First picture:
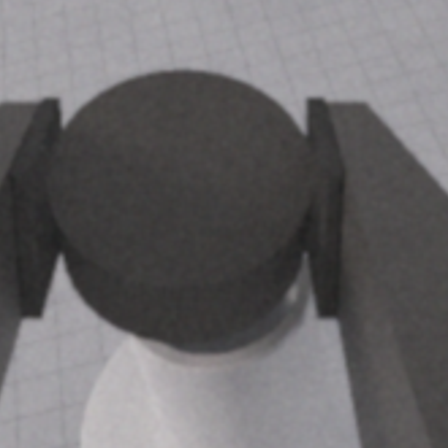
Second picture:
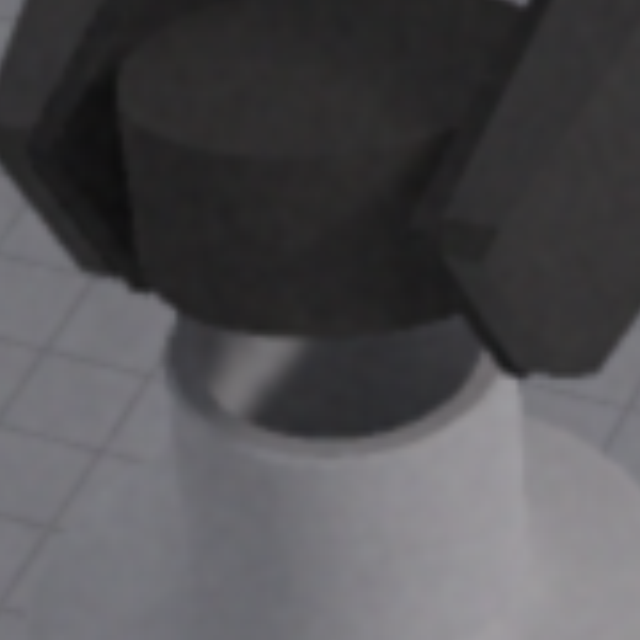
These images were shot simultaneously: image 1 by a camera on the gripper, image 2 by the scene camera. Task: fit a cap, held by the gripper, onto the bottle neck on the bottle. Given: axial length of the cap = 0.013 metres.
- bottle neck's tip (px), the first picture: (217, 289)
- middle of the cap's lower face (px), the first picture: (183, 234)
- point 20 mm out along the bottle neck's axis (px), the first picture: (182, 168)
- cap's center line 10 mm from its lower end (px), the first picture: (181, 184)
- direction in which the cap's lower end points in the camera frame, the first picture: [0.00, 0.58, 0.81]
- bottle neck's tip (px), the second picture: (339, 342)
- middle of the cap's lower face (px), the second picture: (353, 244)
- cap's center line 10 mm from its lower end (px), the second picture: (336, 100)
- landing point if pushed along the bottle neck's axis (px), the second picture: (362, 355)
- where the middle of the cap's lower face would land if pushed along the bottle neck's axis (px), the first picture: (200, 289)
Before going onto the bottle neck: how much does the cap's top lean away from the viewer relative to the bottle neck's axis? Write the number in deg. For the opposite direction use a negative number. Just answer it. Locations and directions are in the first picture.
-13
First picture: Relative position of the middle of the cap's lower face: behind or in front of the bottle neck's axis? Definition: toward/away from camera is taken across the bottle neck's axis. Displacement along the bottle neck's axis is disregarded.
behind
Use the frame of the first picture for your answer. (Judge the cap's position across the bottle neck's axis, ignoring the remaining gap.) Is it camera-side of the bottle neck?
No.
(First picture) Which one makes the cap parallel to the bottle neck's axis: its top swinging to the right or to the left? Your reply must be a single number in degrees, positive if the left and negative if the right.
8
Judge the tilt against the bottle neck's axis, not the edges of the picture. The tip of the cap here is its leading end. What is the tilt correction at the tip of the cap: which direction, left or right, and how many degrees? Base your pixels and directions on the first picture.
Right, 8°
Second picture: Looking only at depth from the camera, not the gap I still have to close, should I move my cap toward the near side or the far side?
Toward the far side.
